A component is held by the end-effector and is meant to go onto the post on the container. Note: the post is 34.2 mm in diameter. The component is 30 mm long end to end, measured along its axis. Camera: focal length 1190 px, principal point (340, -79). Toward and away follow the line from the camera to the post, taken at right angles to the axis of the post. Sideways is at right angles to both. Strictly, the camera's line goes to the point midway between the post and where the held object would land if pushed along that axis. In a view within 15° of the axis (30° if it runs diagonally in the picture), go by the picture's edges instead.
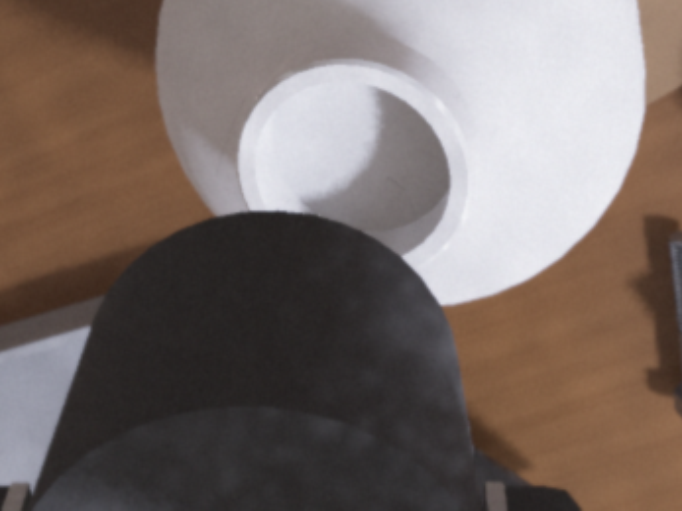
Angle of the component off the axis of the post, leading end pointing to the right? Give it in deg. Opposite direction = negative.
-11

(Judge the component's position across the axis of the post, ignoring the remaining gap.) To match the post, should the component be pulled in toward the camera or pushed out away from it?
Pushed out

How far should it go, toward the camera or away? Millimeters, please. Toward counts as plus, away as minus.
-1.6 mm

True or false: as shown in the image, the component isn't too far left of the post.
True

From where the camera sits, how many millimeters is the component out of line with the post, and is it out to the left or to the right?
0.6 mm, to the right

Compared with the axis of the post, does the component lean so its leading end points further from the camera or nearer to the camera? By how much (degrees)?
4 deg further

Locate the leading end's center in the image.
(271, 378)

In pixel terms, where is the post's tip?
(351, 174)

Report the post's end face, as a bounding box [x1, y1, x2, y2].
[238, 65, 468, 278]

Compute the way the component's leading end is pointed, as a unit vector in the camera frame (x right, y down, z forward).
[0.00, -0.25, 0.97]

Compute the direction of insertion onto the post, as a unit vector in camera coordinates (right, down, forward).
[0.20, -0.25, 0.95]

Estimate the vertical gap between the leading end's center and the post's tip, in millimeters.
48.2

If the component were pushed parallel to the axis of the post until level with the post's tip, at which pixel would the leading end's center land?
(359, 167)

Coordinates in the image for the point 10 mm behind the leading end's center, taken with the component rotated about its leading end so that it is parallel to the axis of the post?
(244, 444)
